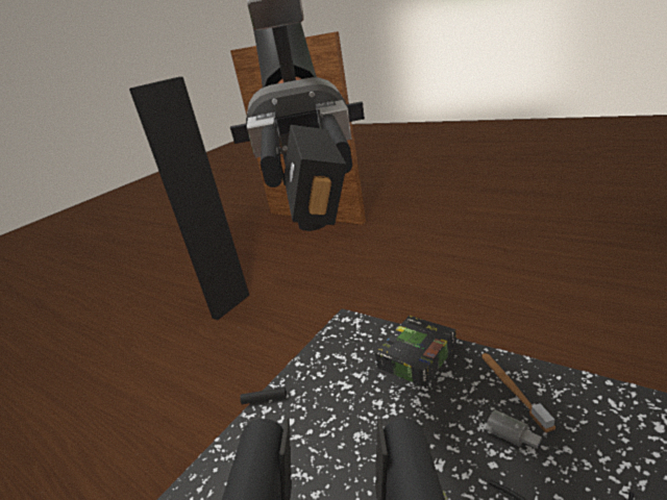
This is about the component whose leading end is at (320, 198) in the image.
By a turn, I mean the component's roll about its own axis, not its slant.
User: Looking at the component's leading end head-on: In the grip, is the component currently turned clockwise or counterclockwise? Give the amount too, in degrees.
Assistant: clockwise, 19 degrees
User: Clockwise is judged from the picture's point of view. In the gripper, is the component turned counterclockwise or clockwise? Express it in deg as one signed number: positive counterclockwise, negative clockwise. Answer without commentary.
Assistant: -19
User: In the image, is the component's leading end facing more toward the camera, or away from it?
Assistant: toward
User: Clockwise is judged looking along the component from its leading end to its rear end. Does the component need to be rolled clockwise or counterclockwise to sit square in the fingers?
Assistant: counterclockwise
